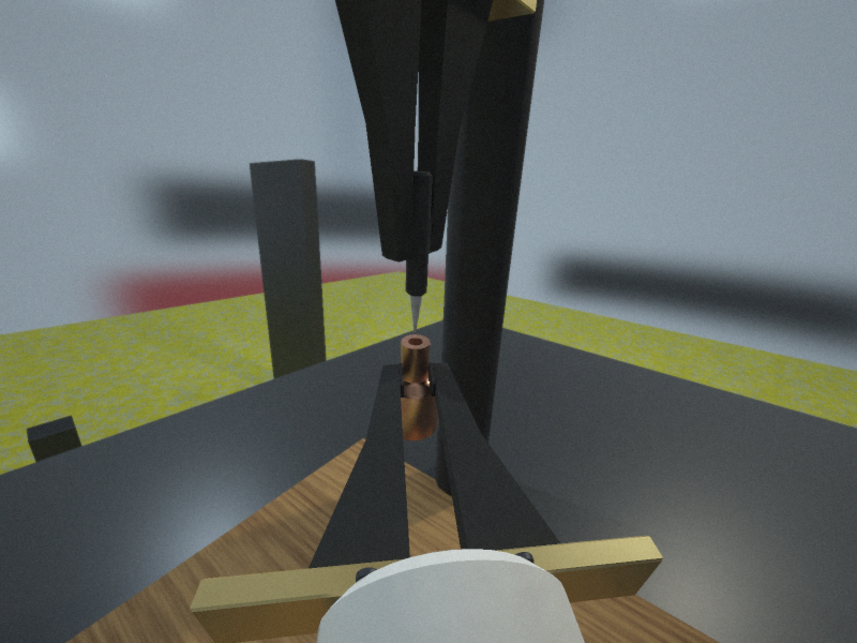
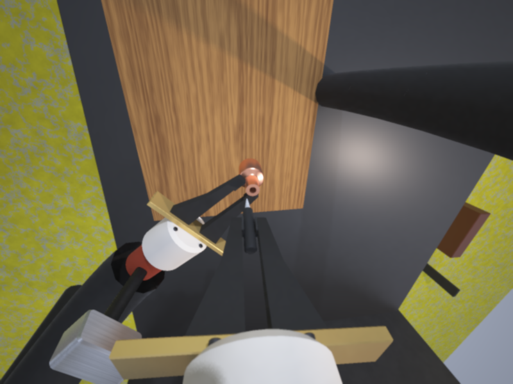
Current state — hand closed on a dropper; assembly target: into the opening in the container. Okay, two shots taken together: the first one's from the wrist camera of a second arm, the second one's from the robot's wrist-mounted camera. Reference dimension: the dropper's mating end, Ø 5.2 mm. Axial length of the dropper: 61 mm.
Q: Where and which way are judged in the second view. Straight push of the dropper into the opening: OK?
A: No. Move the dropper 6.3 mm right and 3.3 mm to the near side. Then push it straight in.
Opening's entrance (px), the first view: [415, 341]
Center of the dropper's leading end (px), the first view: [414, 331]
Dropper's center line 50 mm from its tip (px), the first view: [418, 205]
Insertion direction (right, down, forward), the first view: [-0.05, 0.89, 0.45]
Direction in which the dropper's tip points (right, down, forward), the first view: [-0.05, 0.89, 0.45]
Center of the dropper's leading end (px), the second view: [246, 199]
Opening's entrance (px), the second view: [252, 190]
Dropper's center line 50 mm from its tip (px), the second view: [249, 238]
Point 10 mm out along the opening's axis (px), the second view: [253, 196]
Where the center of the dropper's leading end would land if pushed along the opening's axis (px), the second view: [246, 193]
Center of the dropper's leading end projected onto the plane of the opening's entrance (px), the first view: [414, 349]
